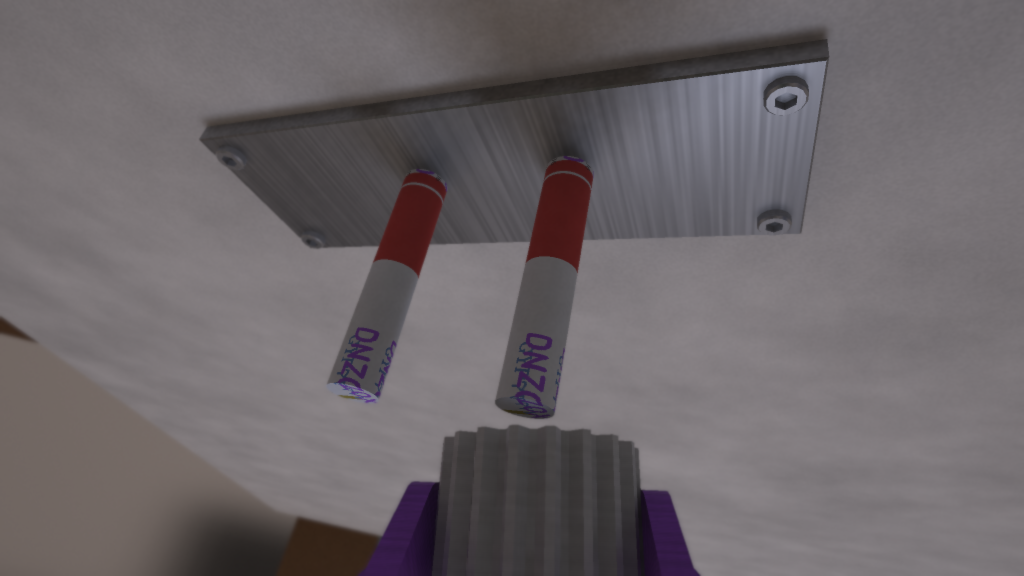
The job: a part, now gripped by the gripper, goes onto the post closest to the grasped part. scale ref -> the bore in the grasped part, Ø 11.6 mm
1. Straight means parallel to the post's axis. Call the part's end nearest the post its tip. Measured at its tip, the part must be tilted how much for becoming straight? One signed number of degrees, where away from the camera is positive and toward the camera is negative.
+3°
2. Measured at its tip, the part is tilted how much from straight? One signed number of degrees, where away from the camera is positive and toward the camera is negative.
-3°
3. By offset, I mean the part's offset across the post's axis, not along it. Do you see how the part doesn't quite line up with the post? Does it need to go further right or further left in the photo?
It needs to go further left.
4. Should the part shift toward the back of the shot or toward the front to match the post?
Toward the back
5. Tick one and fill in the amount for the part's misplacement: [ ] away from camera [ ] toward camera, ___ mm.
Toward camera, 1.0 mm
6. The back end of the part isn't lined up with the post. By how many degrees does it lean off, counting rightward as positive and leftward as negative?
+9°
